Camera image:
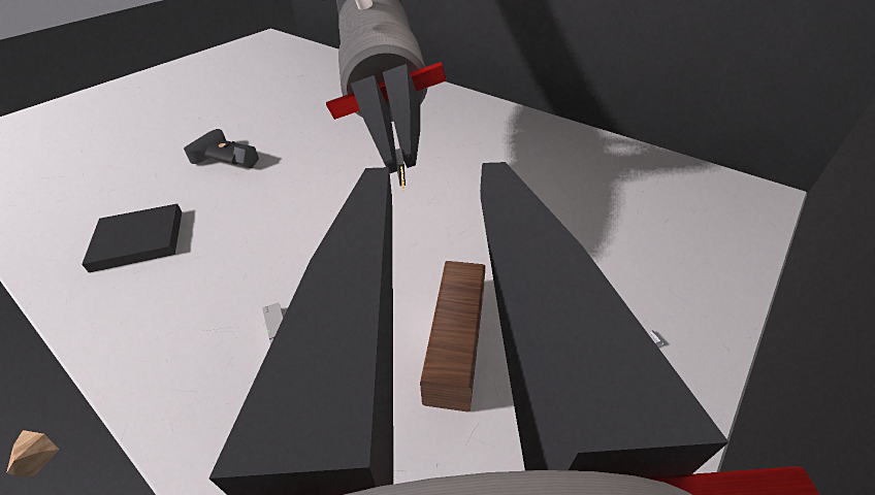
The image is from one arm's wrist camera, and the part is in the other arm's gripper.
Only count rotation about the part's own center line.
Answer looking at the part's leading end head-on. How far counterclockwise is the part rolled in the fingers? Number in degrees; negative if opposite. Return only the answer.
-15
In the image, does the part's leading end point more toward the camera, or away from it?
toward
